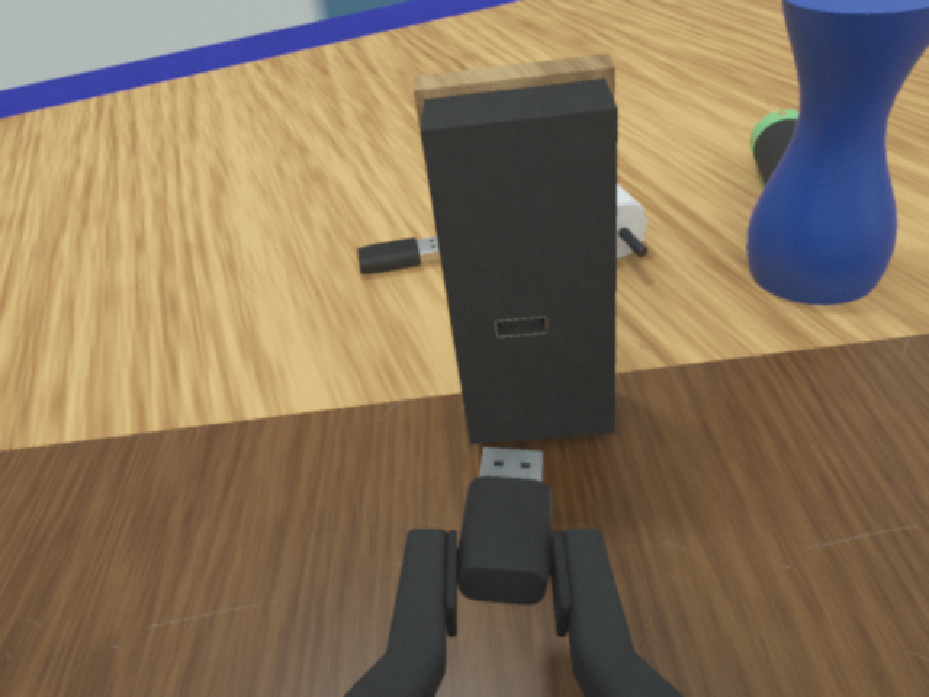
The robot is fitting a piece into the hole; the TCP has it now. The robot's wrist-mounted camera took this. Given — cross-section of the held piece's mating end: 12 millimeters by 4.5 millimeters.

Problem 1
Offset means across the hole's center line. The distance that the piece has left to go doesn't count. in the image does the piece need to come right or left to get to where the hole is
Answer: right
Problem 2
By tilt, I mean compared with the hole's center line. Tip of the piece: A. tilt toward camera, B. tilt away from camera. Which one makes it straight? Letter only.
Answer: A
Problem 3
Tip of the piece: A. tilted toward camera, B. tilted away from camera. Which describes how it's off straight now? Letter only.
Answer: B
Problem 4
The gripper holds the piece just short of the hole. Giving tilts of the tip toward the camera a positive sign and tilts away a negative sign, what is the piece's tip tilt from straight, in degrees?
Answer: -13°
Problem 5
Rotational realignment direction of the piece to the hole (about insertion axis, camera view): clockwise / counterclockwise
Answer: counterclockwise
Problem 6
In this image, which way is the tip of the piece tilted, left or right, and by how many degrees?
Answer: Right, 5 degrees
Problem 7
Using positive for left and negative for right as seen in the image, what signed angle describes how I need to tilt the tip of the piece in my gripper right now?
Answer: 5°
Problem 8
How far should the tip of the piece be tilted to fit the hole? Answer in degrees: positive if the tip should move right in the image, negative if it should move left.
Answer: -5°
